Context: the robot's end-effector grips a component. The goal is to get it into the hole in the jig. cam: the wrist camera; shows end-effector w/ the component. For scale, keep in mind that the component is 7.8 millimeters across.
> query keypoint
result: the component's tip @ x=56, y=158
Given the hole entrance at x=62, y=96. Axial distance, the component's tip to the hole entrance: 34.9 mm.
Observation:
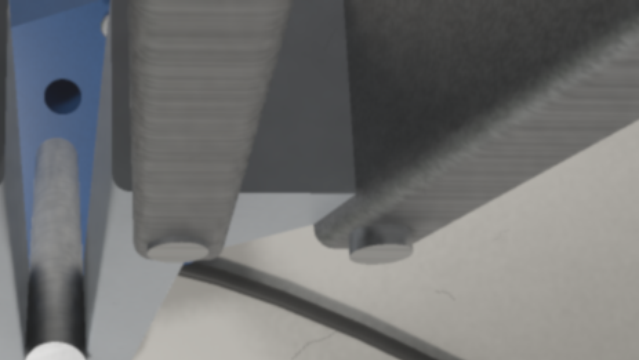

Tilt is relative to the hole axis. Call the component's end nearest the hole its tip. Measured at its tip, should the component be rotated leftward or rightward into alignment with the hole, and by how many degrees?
Rightward, 2°
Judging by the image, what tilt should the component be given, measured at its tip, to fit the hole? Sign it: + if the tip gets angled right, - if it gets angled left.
2°
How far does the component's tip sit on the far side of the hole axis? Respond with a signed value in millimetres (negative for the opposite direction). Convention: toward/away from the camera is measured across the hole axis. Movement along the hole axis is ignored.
-3.7
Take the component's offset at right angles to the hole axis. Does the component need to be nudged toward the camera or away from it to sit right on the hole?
Away from it
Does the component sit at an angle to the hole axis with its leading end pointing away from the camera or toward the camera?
Away
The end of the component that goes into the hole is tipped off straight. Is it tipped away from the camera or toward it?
away
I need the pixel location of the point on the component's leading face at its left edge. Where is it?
x=35, y=156
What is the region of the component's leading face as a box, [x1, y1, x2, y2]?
[35, 137, 77, 178]
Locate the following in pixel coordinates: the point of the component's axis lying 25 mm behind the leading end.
x=56, y=217
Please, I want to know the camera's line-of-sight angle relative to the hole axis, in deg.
24°
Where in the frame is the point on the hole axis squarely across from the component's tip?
x=55, y=176
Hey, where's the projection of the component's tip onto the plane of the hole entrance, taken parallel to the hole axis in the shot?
x=63, y=80
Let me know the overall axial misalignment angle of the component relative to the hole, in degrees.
6°
